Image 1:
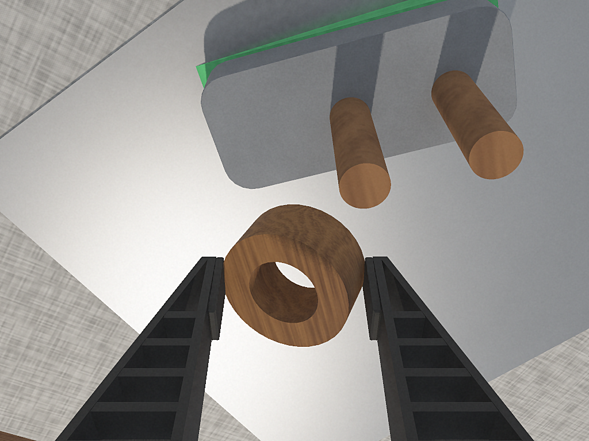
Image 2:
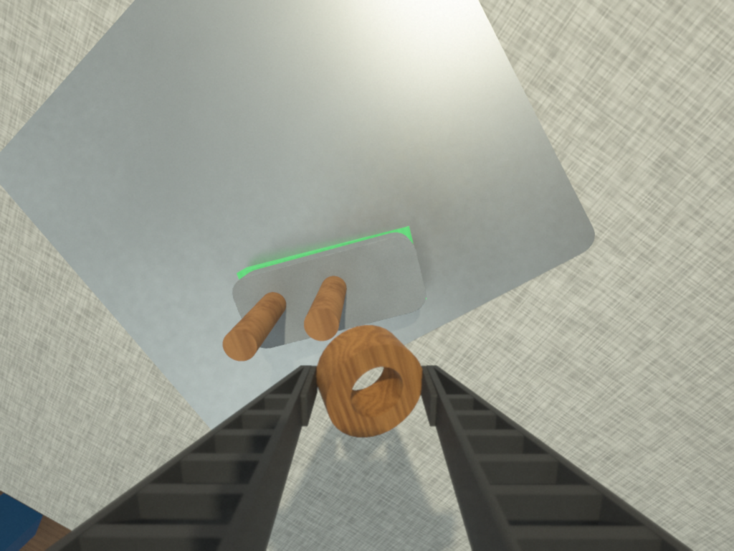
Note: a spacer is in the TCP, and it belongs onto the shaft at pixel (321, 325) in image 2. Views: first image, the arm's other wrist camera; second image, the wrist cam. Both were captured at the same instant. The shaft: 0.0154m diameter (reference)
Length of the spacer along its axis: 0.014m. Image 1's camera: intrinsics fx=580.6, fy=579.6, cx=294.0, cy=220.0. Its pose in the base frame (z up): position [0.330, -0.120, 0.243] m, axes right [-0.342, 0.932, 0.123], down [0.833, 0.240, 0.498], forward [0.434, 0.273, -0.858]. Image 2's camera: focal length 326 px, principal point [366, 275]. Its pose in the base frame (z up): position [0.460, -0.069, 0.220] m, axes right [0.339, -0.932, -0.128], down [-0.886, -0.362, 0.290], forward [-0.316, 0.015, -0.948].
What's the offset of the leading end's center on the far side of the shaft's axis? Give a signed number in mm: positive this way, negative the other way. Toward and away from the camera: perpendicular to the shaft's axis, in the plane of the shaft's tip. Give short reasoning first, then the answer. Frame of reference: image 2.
Image 2: leading end at [361, 367], shaft at [321, 325]
Image 1: leading end at [304, 259], shaft at [365, 186]
Let g be the gap along the axis, d the offset away from image 2's camera, and s the offset to the right in image 2
s ≈ 17.9 mm
In image 2 it looks 9.1 mm out along the axis: 0.42 g + 0.9 d - 0.13 s = 9.1
In image 1 it looks 14.3 mm out along the axis: 0.49 g - 0.79 d - 0.38 s = 14.3
Solving: g = 36.3 mm, d = -4.2 mm
Answer: -4.2
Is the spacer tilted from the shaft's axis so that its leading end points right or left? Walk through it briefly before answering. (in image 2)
Leading end at [361, 367]
10 mm back along its center line: [372, 384]
If it were straight, that would be at [360, 385]
The difference has a component of 11.6 px right
At about 3.28 px/mm, that's 11.6 / 3.28 = 3.5 mm
Its tail end leans asin(3.5 / 10) = 20° that way, so its leading end points left
Answer: left
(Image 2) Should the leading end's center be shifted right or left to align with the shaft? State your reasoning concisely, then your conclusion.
Leading end at [361, 367], shaft at [321, 325]
Gap along the axis ≈ 36.0 mm
Pushed straight on, it lands at [363, 323]
Its miss has a component of 40.7 px right
Scale that way ≈ 2.28 px/mm
Offset = 40.7 / 2.28 = 17.9 mm
Answer: left
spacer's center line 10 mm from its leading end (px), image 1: [289, 282]
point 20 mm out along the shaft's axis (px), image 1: [372, 222]
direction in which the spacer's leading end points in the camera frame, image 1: [0.36, -0.48, 0.80]
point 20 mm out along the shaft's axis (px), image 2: [313, 346]
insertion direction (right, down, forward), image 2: [0.00, -0.26, 0.97]
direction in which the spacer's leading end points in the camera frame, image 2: [-0.35, -0.26, 0.90]
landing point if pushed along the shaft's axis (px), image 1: [302, 188]
